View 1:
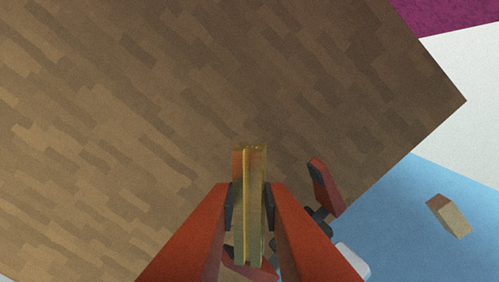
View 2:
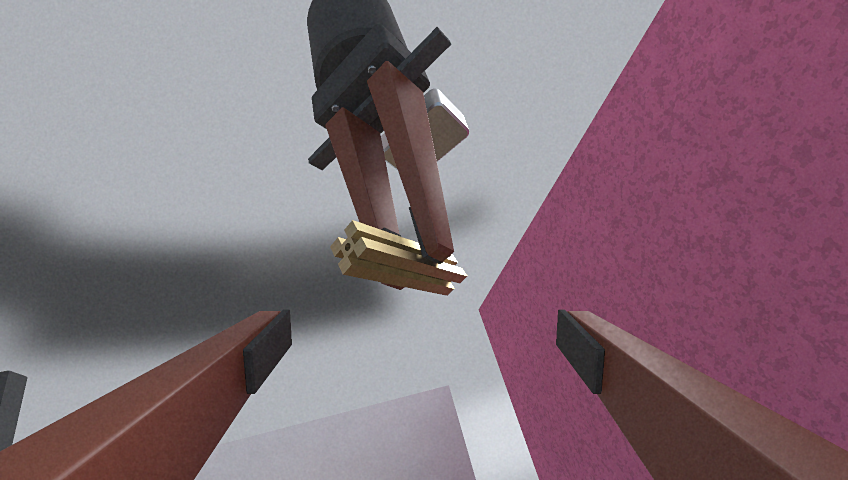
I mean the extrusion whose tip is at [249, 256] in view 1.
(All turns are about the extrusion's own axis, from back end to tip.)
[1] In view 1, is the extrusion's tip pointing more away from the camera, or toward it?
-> away

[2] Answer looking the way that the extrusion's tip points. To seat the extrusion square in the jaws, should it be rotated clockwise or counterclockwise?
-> counterclockwise

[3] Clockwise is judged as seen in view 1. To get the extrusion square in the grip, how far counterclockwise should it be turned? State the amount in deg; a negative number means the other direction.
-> 12

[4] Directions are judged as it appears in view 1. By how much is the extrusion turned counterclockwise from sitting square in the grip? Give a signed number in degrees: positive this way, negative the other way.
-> -12
